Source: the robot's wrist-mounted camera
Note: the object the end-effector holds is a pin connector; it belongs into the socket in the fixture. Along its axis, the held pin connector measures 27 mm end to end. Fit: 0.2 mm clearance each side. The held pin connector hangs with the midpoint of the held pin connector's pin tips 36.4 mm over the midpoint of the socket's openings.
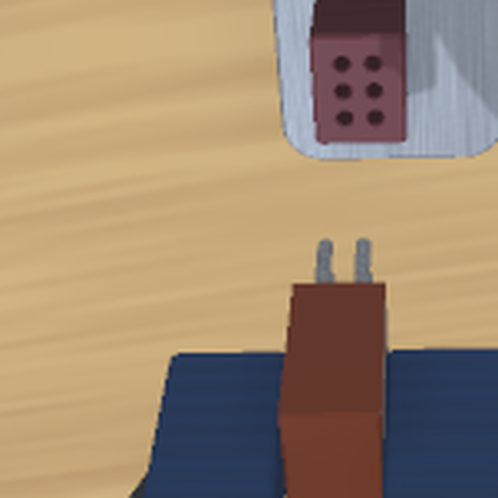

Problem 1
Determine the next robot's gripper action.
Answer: It's lined up and straight, so push it straight in.

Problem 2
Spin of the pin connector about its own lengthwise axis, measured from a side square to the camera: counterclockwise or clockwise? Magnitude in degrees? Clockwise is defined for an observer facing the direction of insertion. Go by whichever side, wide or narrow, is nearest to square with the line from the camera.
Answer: counterclockwise, 6°

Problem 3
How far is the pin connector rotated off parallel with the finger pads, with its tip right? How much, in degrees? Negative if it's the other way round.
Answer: 0
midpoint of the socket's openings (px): (358, 91)
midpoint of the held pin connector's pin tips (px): (346, 275)
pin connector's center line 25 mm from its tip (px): (334, 455)
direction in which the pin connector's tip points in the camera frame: [0.01, -0.68, 0.74]
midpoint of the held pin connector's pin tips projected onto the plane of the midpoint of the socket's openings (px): (359, 91)
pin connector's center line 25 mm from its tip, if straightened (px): (334, 455)
